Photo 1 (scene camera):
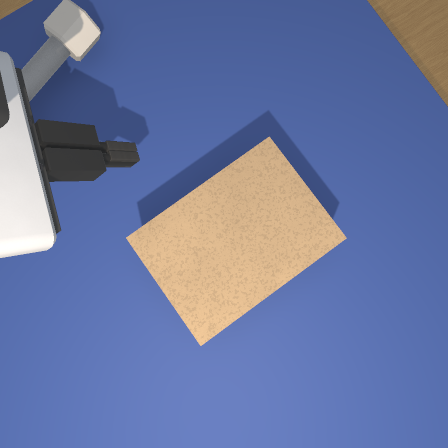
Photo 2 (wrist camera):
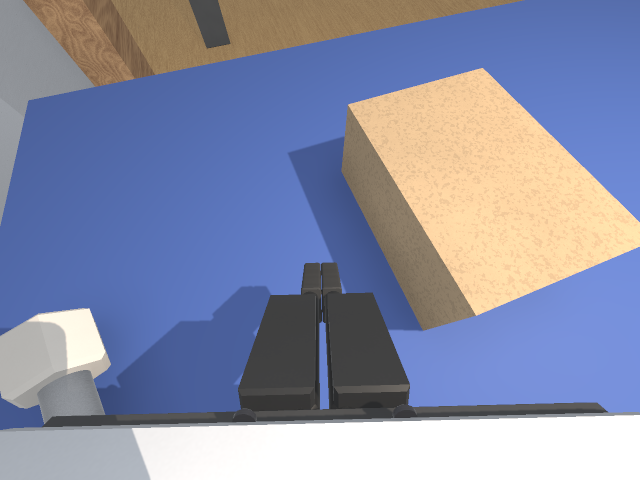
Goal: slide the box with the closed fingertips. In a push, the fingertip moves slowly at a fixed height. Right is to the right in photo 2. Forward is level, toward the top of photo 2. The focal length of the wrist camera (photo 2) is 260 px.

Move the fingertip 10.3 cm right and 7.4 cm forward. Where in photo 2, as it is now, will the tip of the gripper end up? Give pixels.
(476, 168)

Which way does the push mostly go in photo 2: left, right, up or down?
right

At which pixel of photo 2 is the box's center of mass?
(453, 195)

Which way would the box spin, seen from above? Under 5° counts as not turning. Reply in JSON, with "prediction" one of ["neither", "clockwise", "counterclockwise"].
{"prediction": "neither"}
